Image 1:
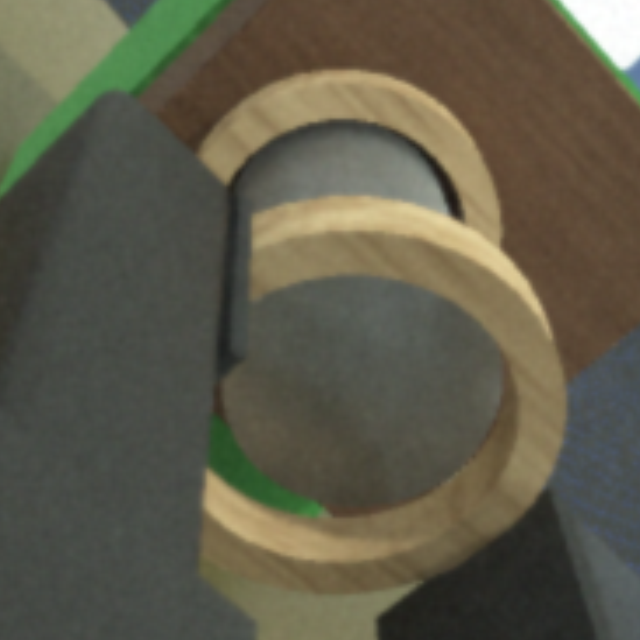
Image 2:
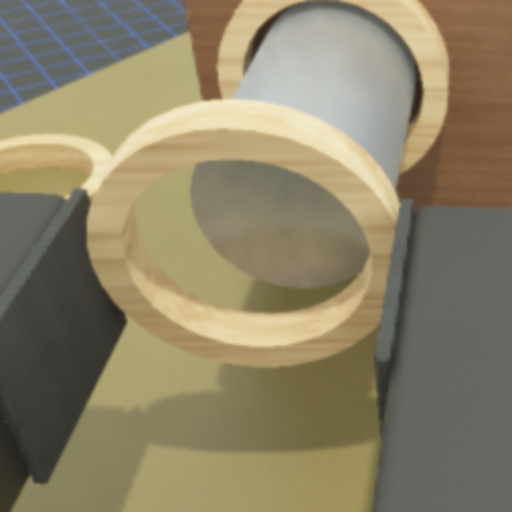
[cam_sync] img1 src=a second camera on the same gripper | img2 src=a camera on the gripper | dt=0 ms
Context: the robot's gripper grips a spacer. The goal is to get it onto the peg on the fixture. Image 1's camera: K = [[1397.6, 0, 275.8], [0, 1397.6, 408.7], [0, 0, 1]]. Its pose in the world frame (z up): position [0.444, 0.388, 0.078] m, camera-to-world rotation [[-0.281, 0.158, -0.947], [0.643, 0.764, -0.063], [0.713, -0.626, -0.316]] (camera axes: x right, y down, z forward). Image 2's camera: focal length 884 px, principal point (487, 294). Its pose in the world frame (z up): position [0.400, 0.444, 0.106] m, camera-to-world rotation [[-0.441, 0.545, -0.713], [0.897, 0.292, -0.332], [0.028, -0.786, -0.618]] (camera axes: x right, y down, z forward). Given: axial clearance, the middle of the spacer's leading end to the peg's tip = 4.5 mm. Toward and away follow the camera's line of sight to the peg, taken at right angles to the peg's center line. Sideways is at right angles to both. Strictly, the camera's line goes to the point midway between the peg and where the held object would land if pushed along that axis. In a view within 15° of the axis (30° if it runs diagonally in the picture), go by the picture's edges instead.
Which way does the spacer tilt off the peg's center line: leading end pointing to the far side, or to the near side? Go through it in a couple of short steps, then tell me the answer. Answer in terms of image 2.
Leading end at (256, 229)
10 mm back along its center line: (244, 285)
If it were straight, that would be at (236, 280)
The difference has a component of 2.5 px to the far side
At about 6.91 px/mm, that's 2.5 / 6.91 = 0.4 mm
Its rear end leans asin(0.4 / 10) = 2° that way, so its leading end points to the near side
Final answer: Near side
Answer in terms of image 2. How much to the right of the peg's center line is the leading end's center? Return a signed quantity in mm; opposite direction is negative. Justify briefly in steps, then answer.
Leading end at (256, 229), peg at (290, 209)
Gap along the axis ≈ 4.5 mm
Pushed straight on, it lands at (264, 208)
Its miss has a component of 24.6 px left
Scale that way ≈ 8.36 px/mm
Offset = 24.6 / 8.36 = 2.9 mm
Final answer: -2.9
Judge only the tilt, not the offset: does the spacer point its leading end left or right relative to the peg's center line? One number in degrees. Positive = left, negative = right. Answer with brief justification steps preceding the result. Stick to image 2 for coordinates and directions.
Leading end at (256, 229)
10 mm back along its center line: (244, 285)
If it were straight, that would be at (236, 280)
The difference has a component of 9.6 px right
At about 9.34 px/mm, that's 9.6 / 9.34 = 1.0 mm
Its rear end leans asin(1.0 / 10) = 6° that way, so its leading end points left
Final answer: 6
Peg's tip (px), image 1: (362, 387)
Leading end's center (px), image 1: (341, 387)
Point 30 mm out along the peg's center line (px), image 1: (394, 588)
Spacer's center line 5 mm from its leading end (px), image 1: (344, 421)
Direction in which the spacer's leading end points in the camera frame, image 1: [-0.02, -0.56, 0.83]
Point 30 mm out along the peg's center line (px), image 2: (230, 378)
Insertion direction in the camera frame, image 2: [0.02, -0.62, 0.79]
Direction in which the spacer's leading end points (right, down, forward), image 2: [-0.06, -0.68, 0.74]
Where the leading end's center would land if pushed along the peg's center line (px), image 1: (337, 363)
